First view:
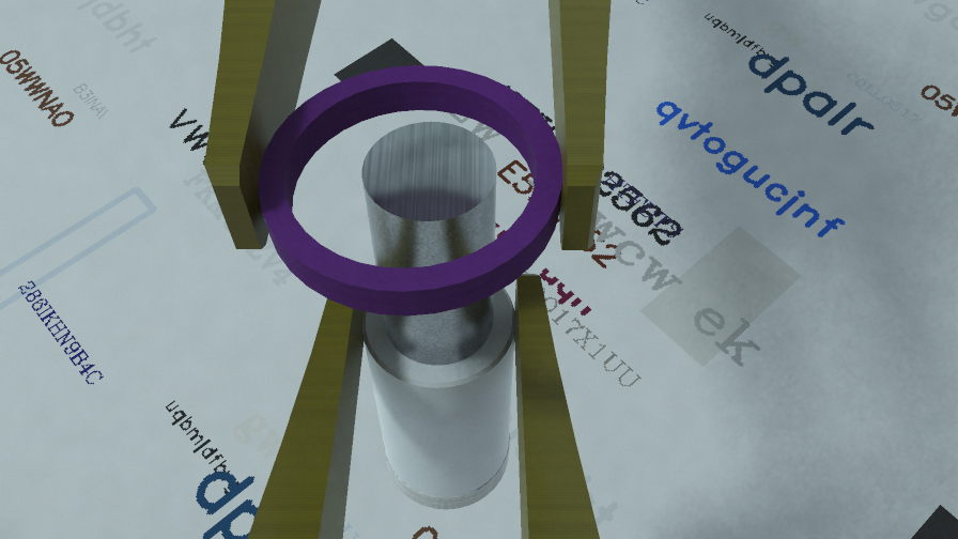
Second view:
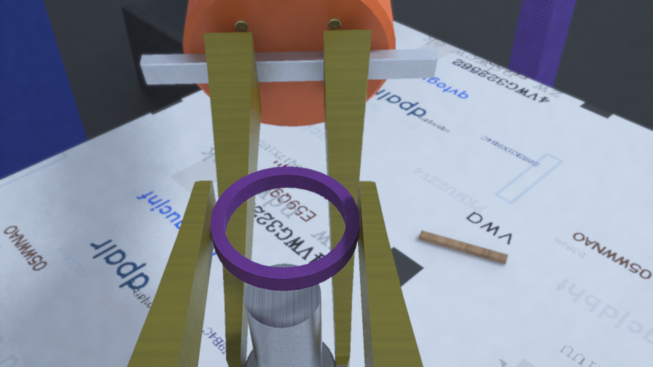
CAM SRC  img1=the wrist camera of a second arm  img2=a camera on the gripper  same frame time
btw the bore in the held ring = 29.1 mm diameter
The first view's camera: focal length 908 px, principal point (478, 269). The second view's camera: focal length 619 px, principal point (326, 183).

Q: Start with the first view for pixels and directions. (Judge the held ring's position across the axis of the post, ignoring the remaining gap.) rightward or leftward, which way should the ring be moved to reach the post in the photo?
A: rightward

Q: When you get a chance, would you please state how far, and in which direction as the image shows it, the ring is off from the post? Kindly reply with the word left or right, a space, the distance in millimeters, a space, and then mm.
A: left 2.2 mm

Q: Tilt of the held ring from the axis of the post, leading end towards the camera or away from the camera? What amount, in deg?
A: 0.3° towards

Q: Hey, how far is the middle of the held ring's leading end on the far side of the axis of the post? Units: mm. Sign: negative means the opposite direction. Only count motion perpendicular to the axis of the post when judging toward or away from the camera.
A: -12.1

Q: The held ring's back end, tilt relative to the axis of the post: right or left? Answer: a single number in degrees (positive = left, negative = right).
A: 1.1
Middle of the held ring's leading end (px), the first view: (414, 195)
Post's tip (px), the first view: (429, 169)
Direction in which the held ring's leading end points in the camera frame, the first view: [0.02, 0.60, 0.80]
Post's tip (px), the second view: (282, 294)
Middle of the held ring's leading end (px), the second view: (286, 231)
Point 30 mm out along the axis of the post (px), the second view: (274, 209)
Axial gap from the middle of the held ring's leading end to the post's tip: 8.8 mm
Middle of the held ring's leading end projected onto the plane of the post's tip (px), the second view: (287, 253)
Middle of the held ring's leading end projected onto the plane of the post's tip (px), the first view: (418, 240)

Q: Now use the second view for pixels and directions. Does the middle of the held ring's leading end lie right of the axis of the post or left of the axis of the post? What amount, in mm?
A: 2.1 mm right

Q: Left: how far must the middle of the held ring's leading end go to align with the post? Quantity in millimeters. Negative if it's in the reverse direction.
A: 2.1
